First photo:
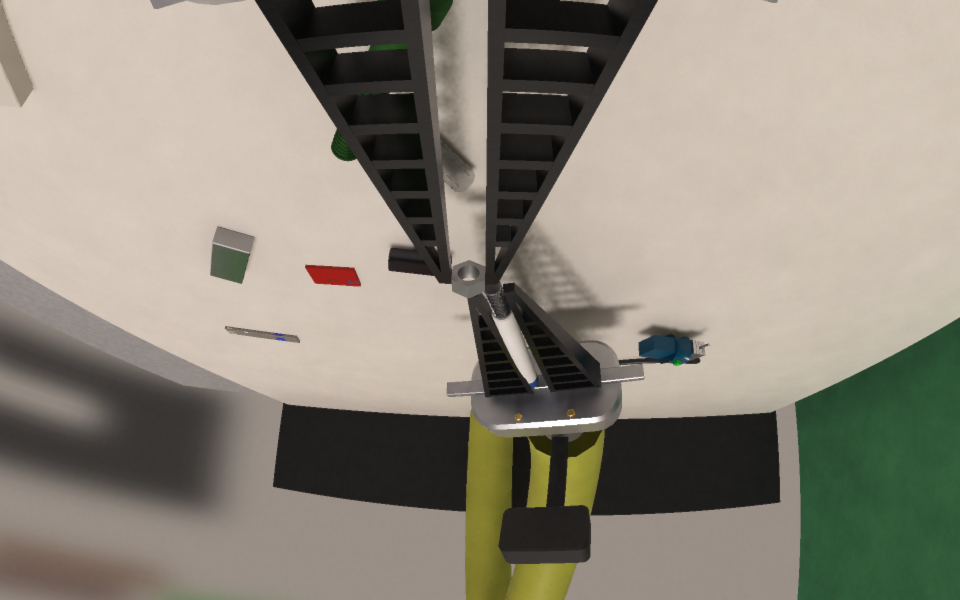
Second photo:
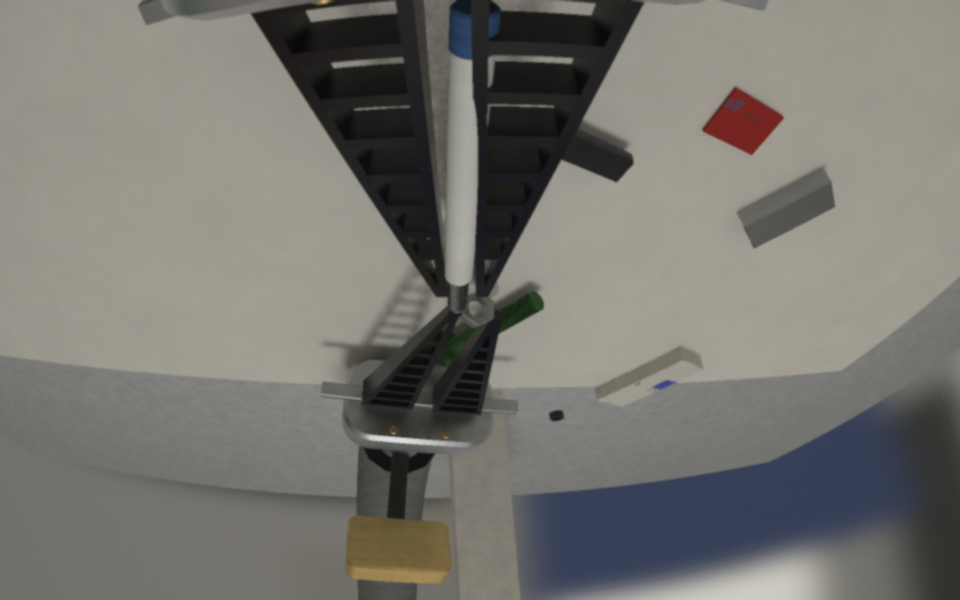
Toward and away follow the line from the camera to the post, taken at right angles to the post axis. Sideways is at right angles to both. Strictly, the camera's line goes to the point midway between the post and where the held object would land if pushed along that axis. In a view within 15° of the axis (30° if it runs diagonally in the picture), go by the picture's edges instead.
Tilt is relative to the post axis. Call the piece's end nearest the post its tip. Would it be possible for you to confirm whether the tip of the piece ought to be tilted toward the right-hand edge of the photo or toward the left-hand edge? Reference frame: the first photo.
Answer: It ought to be tilted toward the right-hand edge.
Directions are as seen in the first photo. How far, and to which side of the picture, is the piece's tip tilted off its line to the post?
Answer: 16° to the left
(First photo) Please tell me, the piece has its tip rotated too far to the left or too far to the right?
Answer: Too far to the left.
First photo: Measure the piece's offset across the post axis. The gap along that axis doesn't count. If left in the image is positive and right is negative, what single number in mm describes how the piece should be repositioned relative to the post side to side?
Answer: -8.0 mm
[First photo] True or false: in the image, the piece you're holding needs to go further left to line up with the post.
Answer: False
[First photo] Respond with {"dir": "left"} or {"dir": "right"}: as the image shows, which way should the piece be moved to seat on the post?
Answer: {"dir": "right"}
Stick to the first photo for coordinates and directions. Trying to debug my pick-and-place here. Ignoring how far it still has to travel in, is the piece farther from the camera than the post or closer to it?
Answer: Farther
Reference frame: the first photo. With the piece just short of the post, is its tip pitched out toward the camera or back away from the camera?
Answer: Out toward the camera
